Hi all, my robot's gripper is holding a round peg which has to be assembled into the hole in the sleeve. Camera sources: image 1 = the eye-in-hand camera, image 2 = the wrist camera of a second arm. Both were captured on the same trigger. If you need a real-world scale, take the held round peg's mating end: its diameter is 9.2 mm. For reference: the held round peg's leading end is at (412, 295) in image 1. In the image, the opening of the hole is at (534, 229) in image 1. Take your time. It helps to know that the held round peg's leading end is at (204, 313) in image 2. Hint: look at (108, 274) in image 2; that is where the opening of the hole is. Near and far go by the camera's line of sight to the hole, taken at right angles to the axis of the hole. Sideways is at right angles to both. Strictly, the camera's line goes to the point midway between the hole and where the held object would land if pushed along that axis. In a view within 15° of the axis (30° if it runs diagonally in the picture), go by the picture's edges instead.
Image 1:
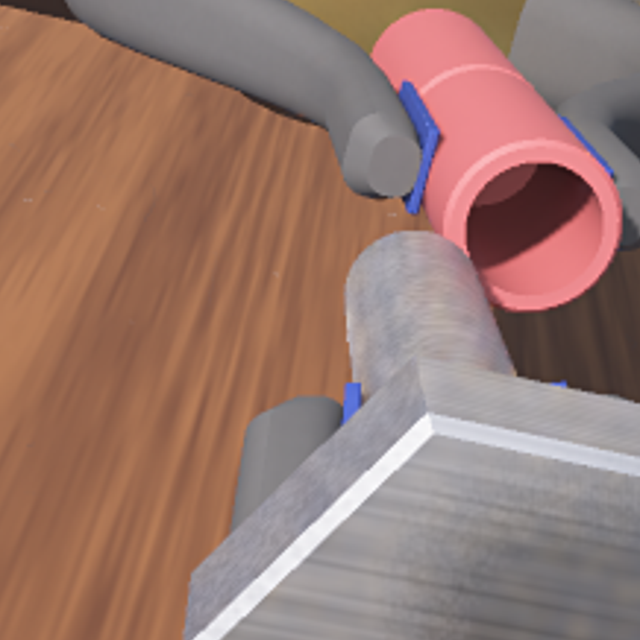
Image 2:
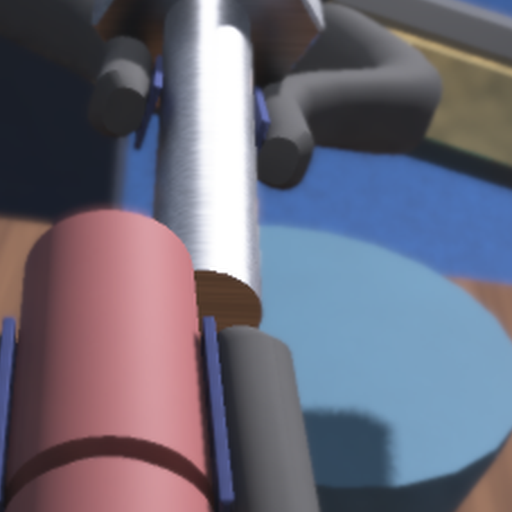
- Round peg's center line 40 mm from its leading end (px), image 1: (483, 582)
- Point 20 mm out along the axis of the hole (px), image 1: (607, 341)
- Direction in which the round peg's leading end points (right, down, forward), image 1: [-0.12, -0.26, 0.96]
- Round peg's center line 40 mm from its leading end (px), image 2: (206, 45)
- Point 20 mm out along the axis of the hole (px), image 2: (108, 126)
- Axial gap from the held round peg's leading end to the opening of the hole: 2.0 mm
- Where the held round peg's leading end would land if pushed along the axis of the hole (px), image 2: (205, 330)
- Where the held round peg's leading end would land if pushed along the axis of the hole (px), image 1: (408, 285)
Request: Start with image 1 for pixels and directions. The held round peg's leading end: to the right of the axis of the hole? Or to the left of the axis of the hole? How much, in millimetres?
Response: Left, 9.4 mm
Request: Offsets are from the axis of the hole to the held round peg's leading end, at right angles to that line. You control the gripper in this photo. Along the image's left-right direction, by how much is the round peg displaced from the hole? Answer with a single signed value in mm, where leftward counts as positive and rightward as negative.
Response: +9.4 mm
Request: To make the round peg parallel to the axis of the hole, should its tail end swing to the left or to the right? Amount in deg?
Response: Right, 2 degrees
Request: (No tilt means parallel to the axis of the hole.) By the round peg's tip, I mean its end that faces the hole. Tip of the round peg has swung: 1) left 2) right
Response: 2
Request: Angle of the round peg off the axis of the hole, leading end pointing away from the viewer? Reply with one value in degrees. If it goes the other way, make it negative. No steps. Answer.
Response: 4
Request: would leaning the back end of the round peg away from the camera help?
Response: yes
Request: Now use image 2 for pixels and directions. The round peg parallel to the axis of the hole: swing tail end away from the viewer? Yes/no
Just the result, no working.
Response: Yes
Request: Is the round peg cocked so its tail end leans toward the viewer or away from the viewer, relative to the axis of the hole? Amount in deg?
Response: Toward, 2 degrees
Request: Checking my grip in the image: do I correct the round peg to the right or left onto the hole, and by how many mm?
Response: Left, 7.1 mm
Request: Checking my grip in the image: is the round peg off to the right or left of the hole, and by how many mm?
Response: Right, 7.1 mm
